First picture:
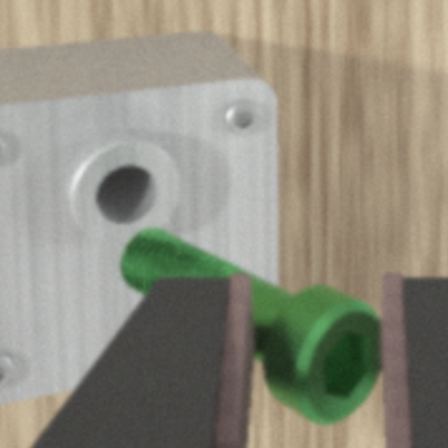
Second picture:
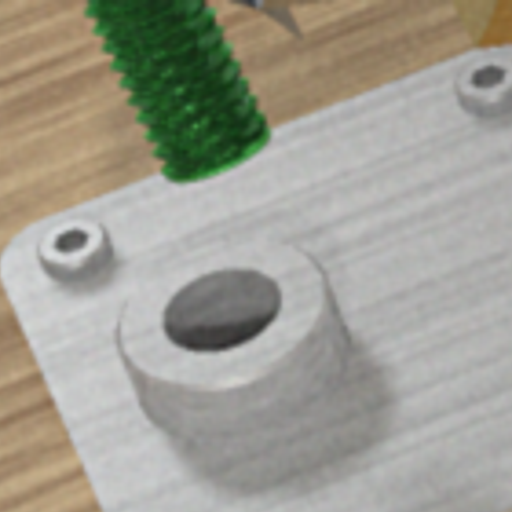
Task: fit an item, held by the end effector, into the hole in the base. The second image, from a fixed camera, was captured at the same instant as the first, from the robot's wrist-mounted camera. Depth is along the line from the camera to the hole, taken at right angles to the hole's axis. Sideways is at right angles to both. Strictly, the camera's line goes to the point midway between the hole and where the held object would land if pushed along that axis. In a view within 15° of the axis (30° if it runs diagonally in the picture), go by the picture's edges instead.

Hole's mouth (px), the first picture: (126, 194)
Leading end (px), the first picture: (145, 257)
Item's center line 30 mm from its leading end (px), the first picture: (302, 341)
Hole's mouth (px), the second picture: (221, 310)
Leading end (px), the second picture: (220, 157)
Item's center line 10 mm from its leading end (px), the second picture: (154, 20)
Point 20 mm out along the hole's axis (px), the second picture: (133, 82)
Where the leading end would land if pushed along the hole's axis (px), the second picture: (269, 289)
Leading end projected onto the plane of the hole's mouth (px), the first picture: (128, 219)
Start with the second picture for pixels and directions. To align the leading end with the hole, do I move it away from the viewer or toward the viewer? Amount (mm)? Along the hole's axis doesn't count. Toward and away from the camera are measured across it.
Toward, 0.4 mm
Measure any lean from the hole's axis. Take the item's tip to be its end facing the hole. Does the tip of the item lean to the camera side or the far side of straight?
It leans to the camera side, by 21.8°.
